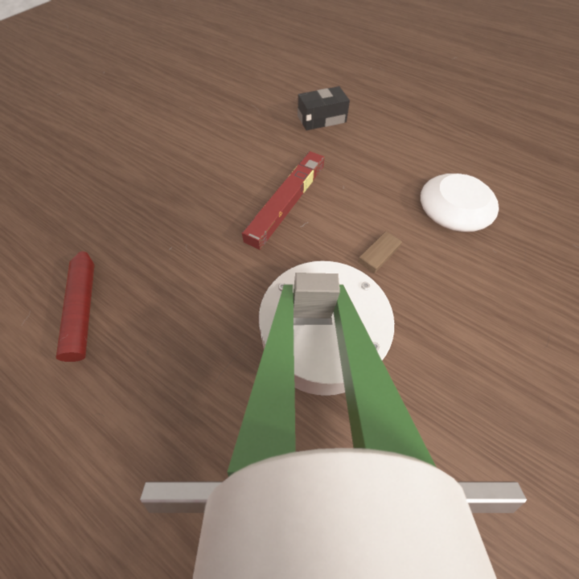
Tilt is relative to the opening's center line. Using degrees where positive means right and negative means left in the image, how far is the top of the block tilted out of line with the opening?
2°
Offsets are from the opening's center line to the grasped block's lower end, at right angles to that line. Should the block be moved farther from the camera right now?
Yes
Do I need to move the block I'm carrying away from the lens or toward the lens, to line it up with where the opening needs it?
I need to move it away from the lens.
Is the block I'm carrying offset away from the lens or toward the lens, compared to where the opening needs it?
It's offset toward the lens.
